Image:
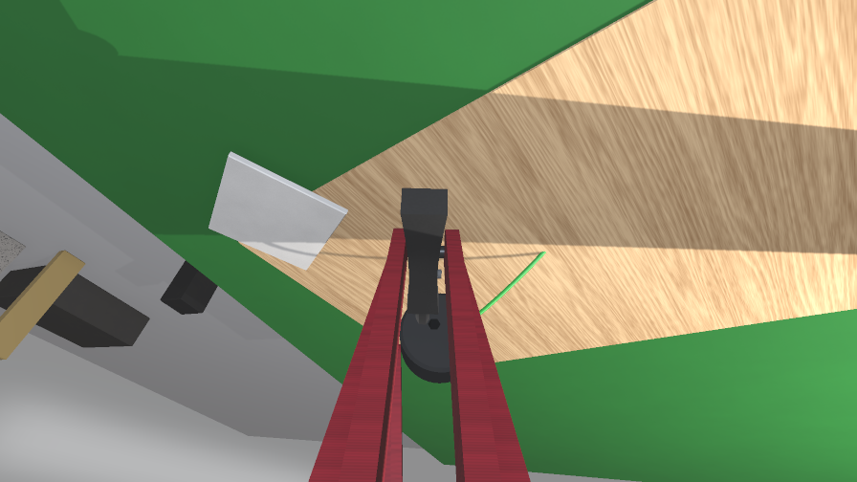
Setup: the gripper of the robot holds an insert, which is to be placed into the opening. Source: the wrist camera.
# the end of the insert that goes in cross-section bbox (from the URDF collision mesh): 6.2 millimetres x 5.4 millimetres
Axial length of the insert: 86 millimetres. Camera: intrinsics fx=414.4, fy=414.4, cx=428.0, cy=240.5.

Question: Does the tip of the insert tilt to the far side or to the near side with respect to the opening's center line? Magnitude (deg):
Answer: 0°
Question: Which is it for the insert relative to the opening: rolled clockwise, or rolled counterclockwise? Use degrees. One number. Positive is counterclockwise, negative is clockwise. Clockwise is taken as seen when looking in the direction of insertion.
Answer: 0
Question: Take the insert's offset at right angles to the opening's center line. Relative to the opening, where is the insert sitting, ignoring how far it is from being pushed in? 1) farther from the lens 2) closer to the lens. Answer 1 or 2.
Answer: 2
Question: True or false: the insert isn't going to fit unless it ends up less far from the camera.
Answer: False
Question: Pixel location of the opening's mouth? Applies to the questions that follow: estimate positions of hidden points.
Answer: [434, 324]
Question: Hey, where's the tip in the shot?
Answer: [422, 319]
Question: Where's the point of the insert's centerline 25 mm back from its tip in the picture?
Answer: [422, 295]
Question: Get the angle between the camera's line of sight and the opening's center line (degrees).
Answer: 22
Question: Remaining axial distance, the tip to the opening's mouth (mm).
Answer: 25 mm
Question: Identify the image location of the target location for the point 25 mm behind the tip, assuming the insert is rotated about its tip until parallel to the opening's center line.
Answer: [422, 295]
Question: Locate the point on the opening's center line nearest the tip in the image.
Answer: [435, 303]
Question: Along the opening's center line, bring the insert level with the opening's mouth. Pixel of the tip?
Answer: [422, 338]
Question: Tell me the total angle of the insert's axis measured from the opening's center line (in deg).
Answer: 0
